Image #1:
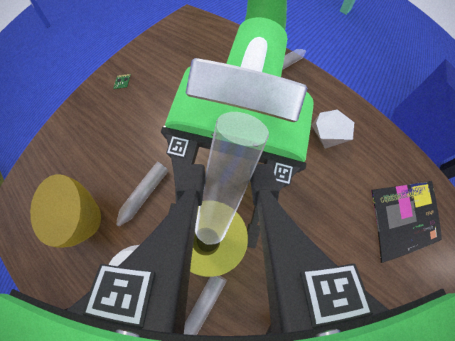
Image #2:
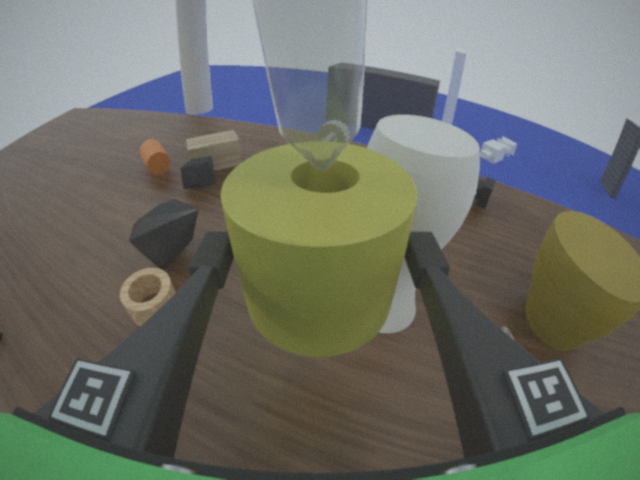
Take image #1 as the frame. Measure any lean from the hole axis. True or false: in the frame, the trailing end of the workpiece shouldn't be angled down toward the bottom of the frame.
False
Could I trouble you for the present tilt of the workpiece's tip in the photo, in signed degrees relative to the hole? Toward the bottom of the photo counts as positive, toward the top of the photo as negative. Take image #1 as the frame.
+24°
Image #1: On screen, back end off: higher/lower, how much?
Higher, 24°
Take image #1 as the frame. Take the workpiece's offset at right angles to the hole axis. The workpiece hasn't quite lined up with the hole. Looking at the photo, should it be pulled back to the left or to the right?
It should be pulled back to the left.
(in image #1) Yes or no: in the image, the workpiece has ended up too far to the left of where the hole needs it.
No
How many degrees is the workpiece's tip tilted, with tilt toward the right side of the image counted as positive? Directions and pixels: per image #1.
-9°
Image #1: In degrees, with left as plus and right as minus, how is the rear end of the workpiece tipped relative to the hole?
-9°
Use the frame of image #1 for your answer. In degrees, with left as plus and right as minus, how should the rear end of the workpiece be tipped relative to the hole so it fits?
+9°
